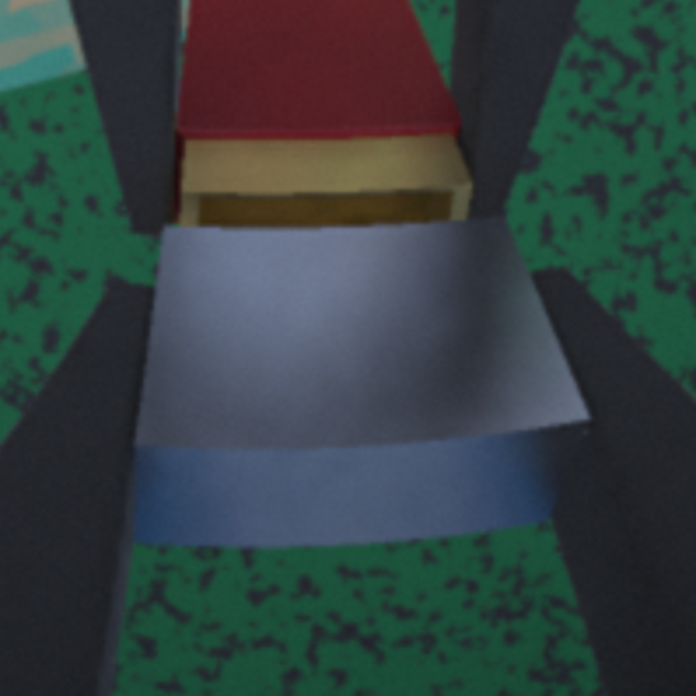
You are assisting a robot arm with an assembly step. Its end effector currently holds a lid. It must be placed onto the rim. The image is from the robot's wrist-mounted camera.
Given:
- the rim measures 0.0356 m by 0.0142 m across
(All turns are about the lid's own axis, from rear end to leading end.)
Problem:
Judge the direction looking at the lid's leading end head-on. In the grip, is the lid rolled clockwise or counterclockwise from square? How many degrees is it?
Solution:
0°
